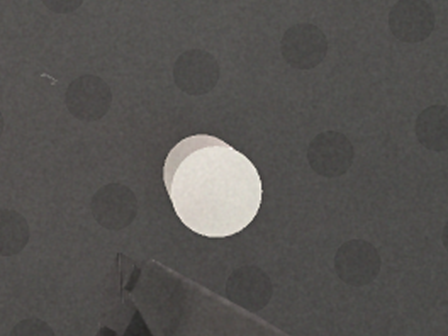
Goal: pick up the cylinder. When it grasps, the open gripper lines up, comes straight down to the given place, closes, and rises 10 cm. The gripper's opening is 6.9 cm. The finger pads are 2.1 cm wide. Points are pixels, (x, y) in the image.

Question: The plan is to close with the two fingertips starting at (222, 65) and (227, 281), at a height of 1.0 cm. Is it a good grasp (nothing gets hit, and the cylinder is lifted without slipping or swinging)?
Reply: Yes
